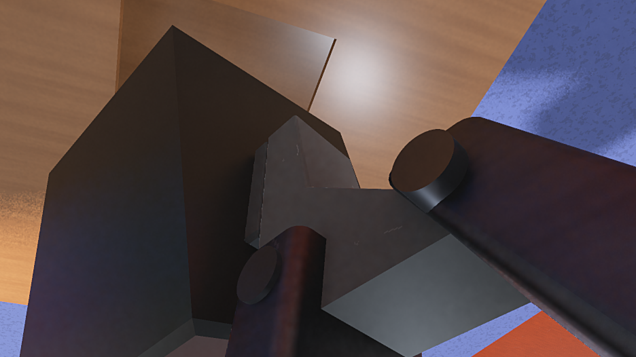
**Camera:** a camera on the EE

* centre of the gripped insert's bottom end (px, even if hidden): [201, 147]
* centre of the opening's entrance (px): [215, 97]
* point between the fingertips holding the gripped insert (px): [201, 237]
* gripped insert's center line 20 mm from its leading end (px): [211, 243]
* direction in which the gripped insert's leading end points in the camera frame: [-0.23, -0.77, 0.60]
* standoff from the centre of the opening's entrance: 17.0 mm
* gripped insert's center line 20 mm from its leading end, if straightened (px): [180, 231]

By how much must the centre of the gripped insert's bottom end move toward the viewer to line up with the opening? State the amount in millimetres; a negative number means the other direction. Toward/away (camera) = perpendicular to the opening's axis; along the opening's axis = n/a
+0.1

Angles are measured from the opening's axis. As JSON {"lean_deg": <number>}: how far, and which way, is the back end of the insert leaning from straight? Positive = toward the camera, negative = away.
{"lean_deg": -6}

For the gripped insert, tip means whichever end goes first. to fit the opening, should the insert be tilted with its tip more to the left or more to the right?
right

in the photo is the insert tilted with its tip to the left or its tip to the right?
left

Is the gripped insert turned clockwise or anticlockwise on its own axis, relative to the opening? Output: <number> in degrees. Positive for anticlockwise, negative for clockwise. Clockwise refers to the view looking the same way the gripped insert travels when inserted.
-27

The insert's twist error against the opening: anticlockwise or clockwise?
The twist error is clockwise.
